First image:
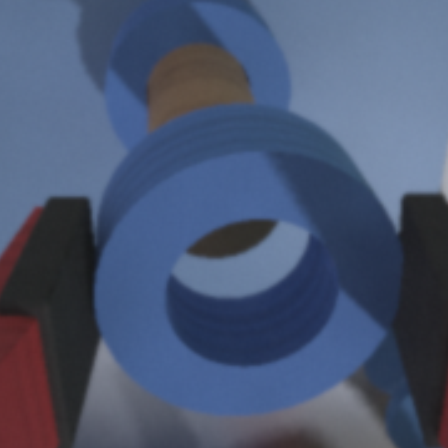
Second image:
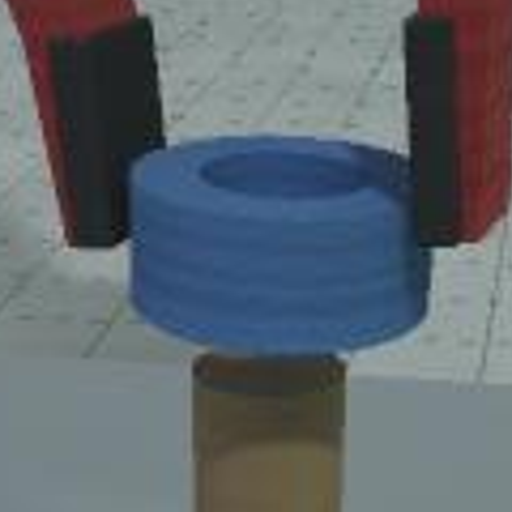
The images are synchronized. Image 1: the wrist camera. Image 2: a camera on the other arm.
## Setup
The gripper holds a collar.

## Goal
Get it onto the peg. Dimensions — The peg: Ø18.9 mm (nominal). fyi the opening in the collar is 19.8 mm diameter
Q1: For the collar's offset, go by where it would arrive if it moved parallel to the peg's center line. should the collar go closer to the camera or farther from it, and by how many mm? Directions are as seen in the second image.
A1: farther from the camera, 1.0 mm
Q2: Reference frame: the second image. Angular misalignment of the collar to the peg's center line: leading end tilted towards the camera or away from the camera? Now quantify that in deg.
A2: 1° away
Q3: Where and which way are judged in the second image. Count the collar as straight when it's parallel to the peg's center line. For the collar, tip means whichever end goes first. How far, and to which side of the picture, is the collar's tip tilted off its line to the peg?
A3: 2° to the left
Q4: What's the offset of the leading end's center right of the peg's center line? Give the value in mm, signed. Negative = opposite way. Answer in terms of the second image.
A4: 1.2
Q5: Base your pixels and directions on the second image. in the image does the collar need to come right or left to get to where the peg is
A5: left
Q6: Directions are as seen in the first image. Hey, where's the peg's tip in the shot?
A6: (217, 199)
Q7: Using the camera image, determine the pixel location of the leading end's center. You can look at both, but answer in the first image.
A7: (234, 233)
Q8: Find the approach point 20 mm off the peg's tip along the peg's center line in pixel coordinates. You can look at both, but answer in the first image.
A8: (231, 275)
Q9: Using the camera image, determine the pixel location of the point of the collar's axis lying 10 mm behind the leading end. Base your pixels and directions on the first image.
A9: (246, 273)
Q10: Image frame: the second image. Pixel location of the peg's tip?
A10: (268, 367)
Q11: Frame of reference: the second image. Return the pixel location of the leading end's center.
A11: (279, 301)
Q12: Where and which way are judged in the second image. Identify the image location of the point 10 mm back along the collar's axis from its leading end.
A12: (282, 218)
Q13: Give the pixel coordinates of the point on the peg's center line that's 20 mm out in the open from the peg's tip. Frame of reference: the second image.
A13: (269, 206)
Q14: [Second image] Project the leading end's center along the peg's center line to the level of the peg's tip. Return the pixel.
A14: (278, 371)
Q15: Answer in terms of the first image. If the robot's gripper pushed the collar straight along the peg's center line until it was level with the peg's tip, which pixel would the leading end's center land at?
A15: (228, 202)
